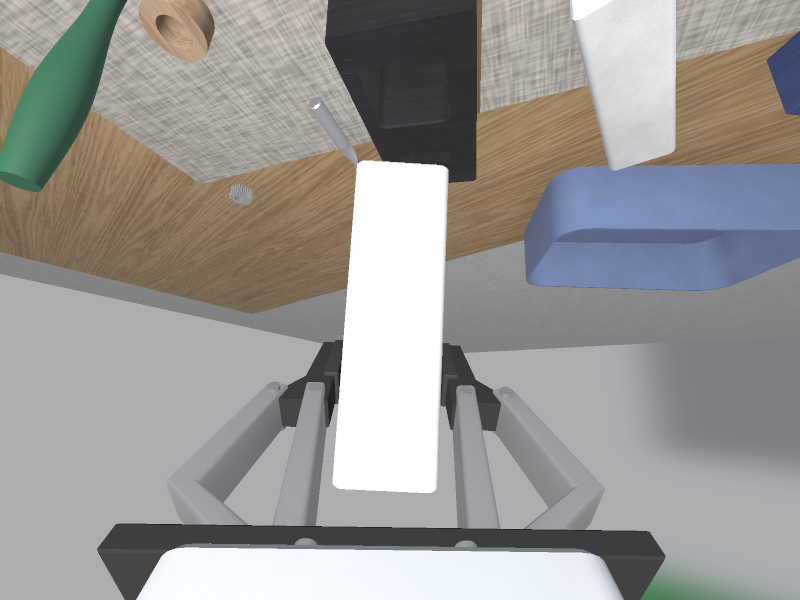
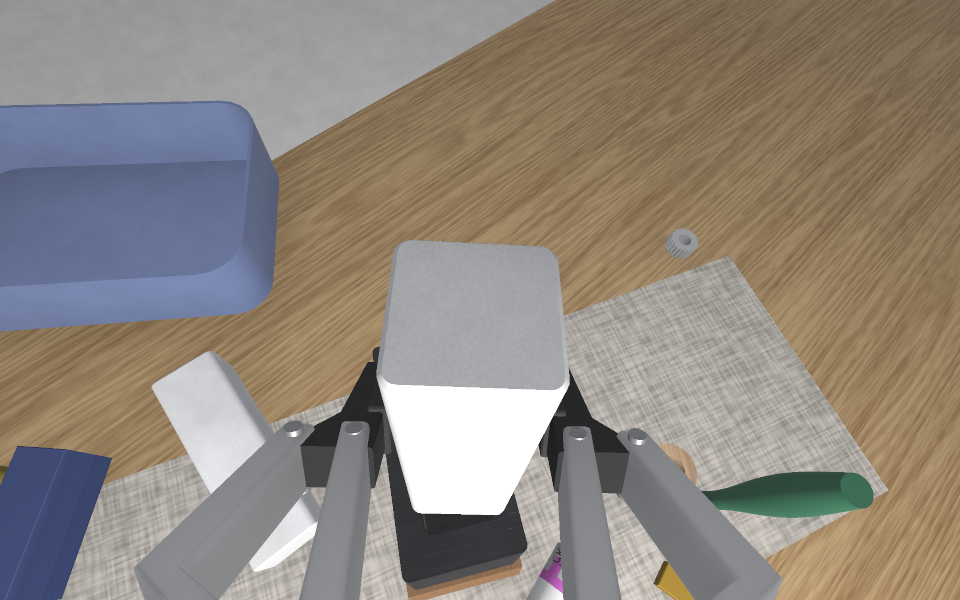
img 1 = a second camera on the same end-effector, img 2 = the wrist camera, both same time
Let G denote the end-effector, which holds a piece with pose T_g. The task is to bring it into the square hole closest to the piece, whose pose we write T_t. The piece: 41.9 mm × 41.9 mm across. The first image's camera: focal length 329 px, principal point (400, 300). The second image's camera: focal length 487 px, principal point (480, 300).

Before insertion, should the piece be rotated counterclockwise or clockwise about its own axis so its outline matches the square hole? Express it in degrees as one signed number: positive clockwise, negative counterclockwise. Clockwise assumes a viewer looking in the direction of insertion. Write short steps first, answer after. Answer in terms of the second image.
Across its tip, its midline runs from (417, 465) to (502, 467)
Matched to the square hole, that would run from (417, 475) to (500, 457)
So it's rolled about 14° clockwise
Answer: -14
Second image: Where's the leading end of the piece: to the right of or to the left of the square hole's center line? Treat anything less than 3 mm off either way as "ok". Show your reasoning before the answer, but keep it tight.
Tip at (459, 466), square hole at (457, 484)
Gap along the axis ≈ 51.4 mm
Pushed straight in, it lands at (459, 491)
Its miss has a component of 2.0 px right
Scale that way ≈ 1.8 px/mm
Offset = 2.0 / 1.8 = 1.1 mm
Answer: ok
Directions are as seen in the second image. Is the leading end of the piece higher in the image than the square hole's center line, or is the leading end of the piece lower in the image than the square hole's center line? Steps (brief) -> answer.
Tip at (459, 466), square hole at (457, 484)
Gap along the axis ≈ 51.4 mm
Pushed straight in, it lands at (459, 491)
Its miss has a component of 6.8 px toward the bottom of the picture
Scale that way ≈ 1.88 px/mm
Offset = 6.8 / 1.88 = 3.6 mm
Answer: lower
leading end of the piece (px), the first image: (401, 184)
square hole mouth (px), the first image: (407, 97)
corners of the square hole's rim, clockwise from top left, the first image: (355, 71), (443, 57), (450, 120), (380, 128)
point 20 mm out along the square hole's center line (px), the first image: (406, 132)
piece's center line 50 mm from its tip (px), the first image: (396, 281)
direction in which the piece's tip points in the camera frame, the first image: [0.05, -0.99, 0.14]
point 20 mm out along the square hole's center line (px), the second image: (457, 475)
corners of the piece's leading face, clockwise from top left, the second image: (420, 423), (501, 426), (502, 512), (413, 510)
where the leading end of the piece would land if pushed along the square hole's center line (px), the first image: (405, 92)
